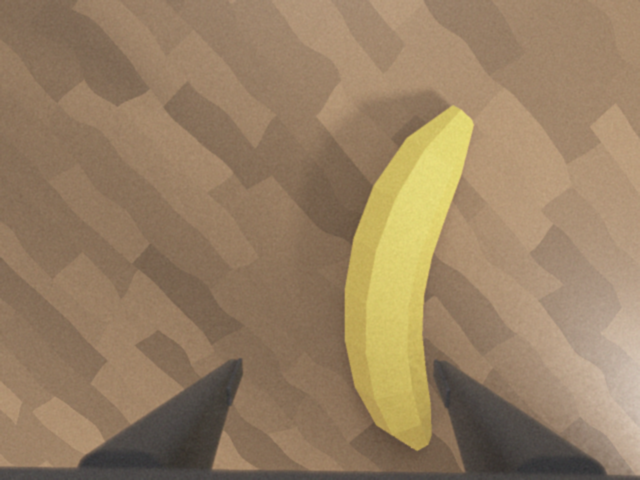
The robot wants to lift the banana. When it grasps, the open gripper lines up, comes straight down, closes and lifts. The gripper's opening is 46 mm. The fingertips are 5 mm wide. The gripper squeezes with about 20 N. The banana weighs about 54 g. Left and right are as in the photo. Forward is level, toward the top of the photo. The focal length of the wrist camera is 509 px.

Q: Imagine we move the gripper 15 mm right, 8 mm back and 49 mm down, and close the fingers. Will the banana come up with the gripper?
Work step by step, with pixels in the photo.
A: Open fingertips: (314, 321) and (450, 321)
Their height above the table: 30 mm
Way in: clear.
Between the pads: nothing. They close 4 mm short of it.
Answer: No.

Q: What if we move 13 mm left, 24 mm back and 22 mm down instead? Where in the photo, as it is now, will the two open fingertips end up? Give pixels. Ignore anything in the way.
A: (216, 405) and (371, 406)

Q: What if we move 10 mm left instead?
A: (201, 365) and (390, 367)

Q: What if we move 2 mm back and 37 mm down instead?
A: (264, 318) and (411, 318)

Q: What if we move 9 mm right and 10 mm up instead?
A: (273, 388) and (481, 390)

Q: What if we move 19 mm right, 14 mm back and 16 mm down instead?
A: (322, 385) and (489, 387)

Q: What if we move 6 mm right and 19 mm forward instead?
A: (263, 292) and (461, 292)
